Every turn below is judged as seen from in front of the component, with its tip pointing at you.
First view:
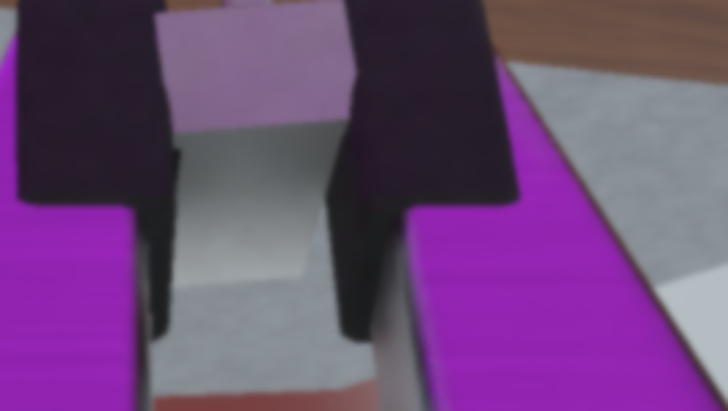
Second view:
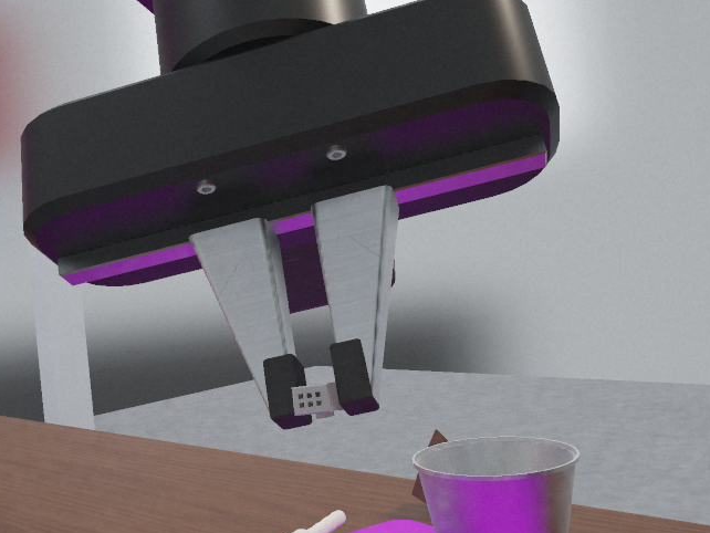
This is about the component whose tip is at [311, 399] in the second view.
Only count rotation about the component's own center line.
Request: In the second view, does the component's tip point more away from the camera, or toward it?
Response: Toward

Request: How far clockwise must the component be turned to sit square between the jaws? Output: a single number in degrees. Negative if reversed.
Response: -5

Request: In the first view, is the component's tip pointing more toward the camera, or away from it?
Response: Away
